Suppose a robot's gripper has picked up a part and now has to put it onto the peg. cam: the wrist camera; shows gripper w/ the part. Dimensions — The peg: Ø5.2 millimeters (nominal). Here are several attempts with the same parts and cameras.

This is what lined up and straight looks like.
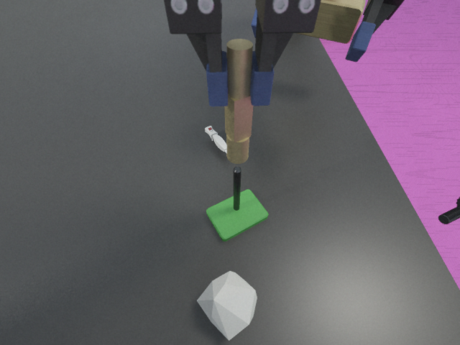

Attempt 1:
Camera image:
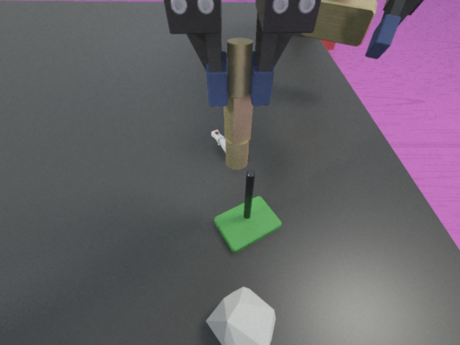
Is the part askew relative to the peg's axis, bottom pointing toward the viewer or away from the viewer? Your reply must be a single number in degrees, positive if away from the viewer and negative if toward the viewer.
-6

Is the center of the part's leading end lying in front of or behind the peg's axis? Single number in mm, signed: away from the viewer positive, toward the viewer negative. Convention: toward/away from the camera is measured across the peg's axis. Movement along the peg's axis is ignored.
3.9

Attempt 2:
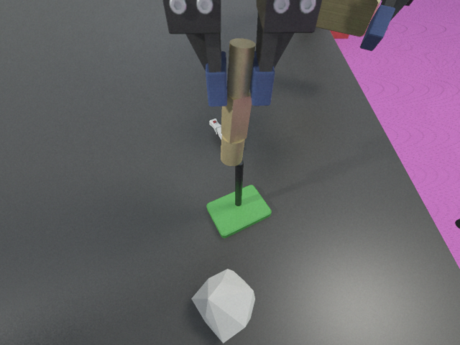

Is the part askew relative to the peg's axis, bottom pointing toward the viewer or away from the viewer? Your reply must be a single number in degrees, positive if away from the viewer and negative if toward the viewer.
-3

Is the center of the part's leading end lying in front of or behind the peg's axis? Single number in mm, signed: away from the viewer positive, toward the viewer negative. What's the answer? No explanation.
-0.2

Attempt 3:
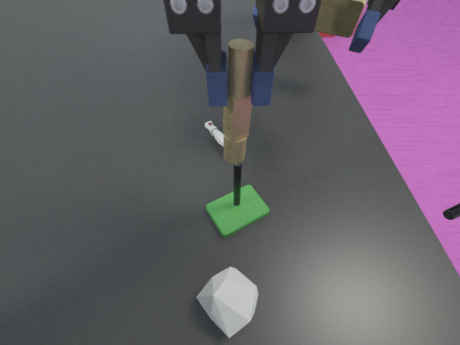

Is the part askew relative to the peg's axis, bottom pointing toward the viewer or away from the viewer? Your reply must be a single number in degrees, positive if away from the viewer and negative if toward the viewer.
0

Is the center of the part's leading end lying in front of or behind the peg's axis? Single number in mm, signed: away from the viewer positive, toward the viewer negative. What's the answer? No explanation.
-0.8

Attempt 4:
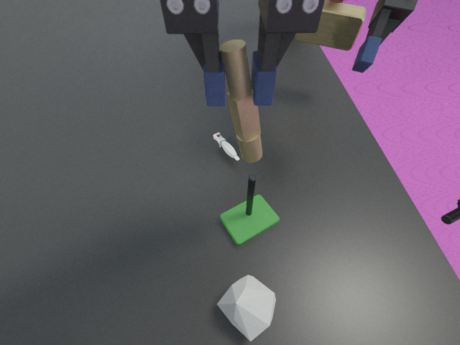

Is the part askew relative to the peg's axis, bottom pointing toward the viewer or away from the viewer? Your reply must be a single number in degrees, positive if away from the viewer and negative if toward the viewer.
2

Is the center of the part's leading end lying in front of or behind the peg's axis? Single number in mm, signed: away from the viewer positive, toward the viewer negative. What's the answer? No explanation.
0.1

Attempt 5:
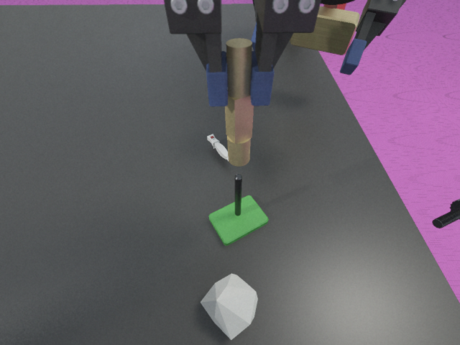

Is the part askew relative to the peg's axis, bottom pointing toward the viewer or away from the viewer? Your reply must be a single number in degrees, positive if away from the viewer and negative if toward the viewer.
-2

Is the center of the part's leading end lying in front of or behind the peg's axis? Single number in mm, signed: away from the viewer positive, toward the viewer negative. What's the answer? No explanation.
-4.6

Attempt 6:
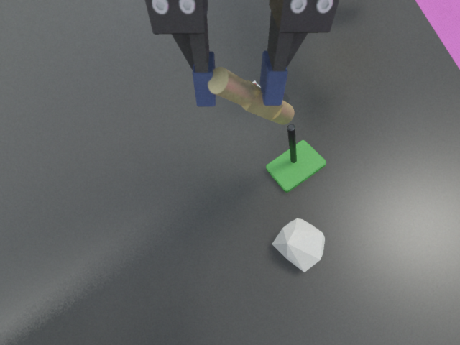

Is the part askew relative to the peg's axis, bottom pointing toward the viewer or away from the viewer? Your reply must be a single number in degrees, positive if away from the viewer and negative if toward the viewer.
22

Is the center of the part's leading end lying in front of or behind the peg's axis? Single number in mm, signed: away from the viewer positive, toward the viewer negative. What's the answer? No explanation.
-0.9

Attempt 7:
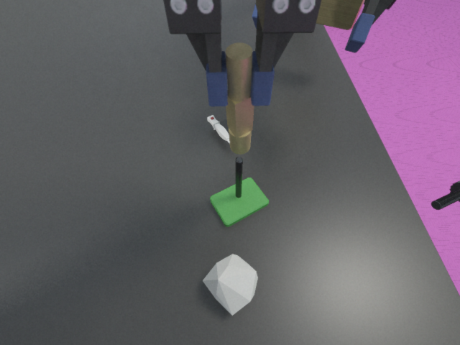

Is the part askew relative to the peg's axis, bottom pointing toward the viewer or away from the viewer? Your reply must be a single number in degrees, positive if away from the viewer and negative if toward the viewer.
8

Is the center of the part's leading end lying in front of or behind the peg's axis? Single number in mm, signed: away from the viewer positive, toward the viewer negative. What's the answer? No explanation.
-1.0
